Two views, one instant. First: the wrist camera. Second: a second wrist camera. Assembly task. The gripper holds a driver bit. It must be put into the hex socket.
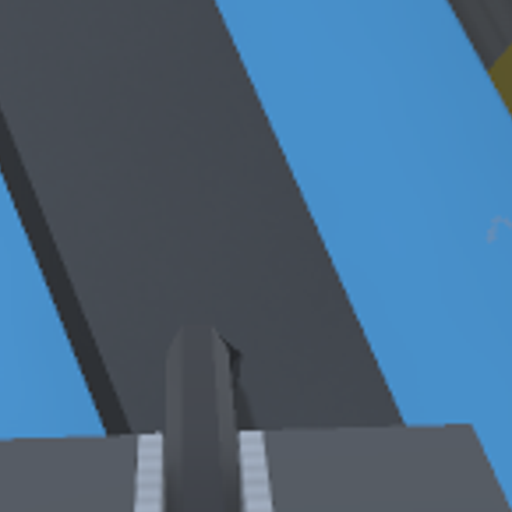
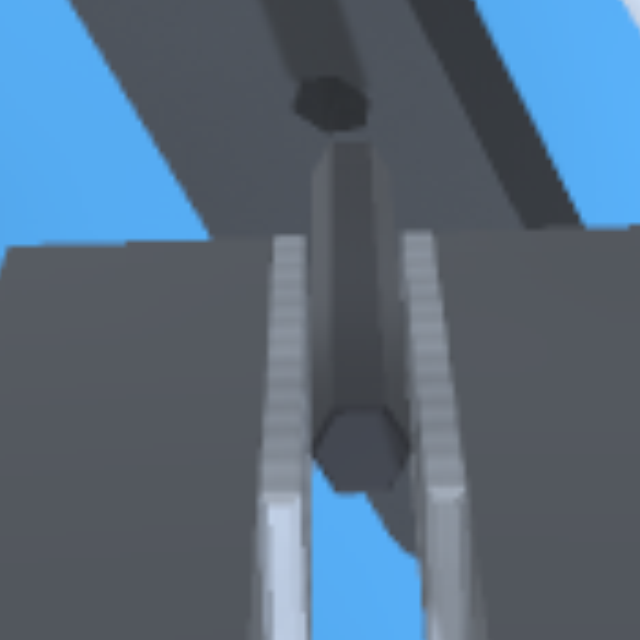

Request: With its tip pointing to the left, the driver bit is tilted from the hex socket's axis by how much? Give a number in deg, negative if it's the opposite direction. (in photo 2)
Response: 5

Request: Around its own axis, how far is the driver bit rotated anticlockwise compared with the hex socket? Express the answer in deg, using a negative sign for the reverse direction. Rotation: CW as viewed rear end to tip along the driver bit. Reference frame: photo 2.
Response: -18

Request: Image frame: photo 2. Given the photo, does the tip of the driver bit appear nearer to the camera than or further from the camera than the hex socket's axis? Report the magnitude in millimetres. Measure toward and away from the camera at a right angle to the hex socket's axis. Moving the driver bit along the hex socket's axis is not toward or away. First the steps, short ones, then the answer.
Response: Photo 2: tip at (350, 173), hex socket at (330, 104)
Photo 1: tip at (197, 350), hex socket at (211, 364)
Let g be the gap along the axis, d the offset away from photo 2's camera, and s the offset to the right in photo 2
s ≈ 2.5 mm
In photo 2 it looks 3.9 mm out along the axis: 0.74 g + 0.68 d - 0.01 s = 3.9
In photo 1 it looks 0.1 mm out along the axis: 0.34 g + 0.82 d - 0.46 s = 0.1
Solving: g = 6.3 mm, d = -1.1 mm
Answer: nearer, 1.1 mm

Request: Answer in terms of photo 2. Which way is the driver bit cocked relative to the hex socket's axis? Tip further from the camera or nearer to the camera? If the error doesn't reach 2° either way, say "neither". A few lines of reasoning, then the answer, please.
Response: If it were straight, the driver bit would be seen about 49° from end-on
It's seen about 17° from end-on
Its rear end leans 49 - 17 = 32° nearer to the camera, so its tip points further from the camera
Answer: further
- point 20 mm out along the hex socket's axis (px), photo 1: (267, 299)
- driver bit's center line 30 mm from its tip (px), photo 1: (201, 466)
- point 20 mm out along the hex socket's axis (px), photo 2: (266, 332)
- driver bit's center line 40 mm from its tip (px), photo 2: (359, 398)
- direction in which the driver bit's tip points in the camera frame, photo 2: [0.02, -0.14, 0.99]
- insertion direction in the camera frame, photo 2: [0.22, -0.62, 0.75]
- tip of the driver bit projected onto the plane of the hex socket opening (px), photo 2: (369, 104)
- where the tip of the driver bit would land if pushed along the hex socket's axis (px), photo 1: (182, 369)

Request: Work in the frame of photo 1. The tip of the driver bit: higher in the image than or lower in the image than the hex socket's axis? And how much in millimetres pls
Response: lower, 0.5 mm

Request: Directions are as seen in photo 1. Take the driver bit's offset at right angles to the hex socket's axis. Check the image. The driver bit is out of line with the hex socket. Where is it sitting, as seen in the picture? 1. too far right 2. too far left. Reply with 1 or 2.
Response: 2

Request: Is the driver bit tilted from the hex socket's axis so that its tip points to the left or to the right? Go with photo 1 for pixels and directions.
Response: right

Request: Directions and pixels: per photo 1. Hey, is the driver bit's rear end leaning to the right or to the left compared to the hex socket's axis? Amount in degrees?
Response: left, 10°
